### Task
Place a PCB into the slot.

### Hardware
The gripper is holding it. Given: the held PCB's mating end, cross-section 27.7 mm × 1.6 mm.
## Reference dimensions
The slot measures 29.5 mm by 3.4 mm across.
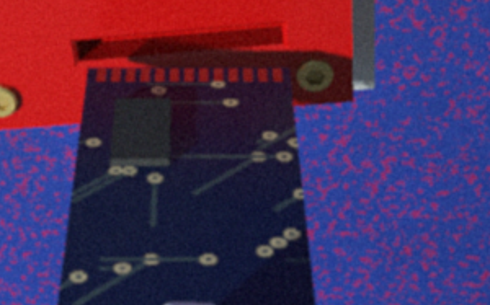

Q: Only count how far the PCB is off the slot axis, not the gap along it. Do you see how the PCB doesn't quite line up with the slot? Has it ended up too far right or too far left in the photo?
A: It's ended up too far right.

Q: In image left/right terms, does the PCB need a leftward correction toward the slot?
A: Yes

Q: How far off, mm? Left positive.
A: -1 mm

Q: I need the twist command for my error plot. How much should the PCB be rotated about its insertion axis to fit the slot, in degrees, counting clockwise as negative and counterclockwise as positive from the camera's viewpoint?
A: 5°

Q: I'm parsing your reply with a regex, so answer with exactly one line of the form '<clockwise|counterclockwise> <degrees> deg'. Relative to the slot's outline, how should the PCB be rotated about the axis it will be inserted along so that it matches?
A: counterclockwise 5 deg
